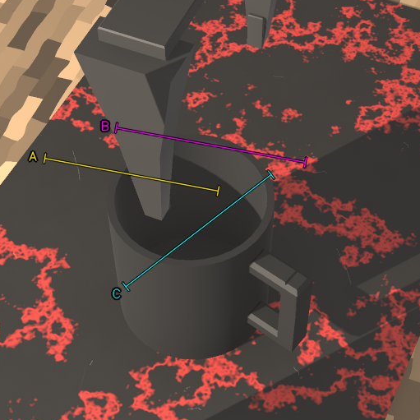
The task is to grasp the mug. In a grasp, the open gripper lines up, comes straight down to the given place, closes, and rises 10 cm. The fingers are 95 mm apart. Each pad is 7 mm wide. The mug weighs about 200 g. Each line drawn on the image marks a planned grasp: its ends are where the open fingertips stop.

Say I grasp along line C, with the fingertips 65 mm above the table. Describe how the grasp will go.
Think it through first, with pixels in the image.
Open fingertips: (125, 286) and (271, 174)
Way in: clear.
The fingers overlap it by 19 mm from their tips.
Width at the pads: 76 mm
Once gripped, the pads press on it about 10° from head-on.
Weight: about 200 g
Center of mass: (202, 262), 0 mm horizontally from the middle of where it's gripped
The pads can hold that.
Answer: It's held firmly, and lifts cleanly.
